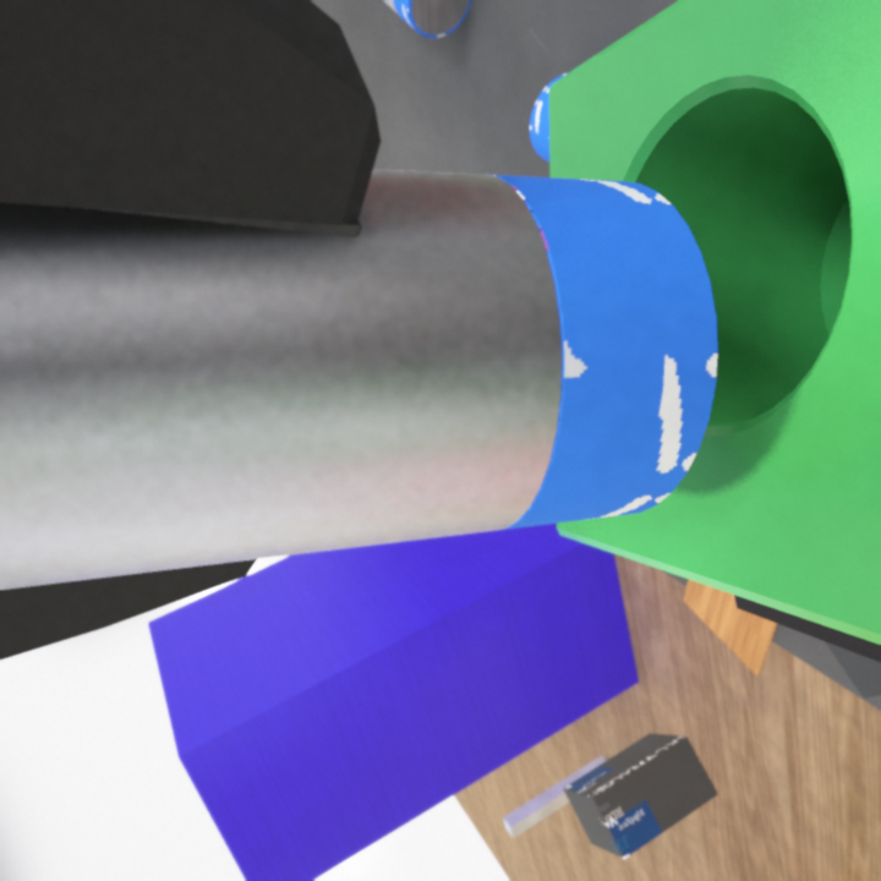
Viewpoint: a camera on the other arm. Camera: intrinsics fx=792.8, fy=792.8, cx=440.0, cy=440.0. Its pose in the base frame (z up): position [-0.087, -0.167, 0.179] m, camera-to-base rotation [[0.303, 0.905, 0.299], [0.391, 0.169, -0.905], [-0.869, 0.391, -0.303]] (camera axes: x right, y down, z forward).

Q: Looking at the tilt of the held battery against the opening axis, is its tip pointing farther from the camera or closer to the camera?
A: Closer
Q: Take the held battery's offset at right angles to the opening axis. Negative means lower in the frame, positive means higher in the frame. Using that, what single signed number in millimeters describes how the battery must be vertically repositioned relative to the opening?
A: +7.1 mm
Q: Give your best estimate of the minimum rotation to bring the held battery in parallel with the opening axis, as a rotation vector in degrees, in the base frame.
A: [-2, -1, -1]
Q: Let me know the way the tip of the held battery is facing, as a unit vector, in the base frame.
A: [0.32, 0.04, -0.95]
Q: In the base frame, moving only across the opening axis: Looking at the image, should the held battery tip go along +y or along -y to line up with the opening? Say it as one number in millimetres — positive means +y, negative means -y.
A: -1.3
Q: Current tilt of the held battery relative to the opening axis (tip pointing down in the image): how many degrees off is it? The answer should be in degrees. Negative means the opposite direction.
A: -0.7
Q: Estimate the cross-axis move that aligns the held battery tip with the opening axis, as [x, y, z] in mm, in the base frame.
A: [-6.7, -1.3, -2.4]
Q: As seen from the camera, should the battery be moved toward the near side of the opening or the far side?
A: far
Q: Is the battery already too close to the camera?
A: Yes
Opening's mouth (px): (703, 264)
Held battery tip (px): (611, 352)
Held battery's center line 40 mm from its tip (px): (61, 372)
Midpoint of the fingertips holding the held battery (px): (299, 362)
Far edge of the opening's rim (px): (608, 270)
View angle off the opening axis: 49.1 deg
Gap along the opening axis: 9.8 mm
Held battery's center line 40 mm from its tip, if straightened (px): (59, 366)
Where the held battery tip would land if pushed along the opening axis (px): (708, 349)
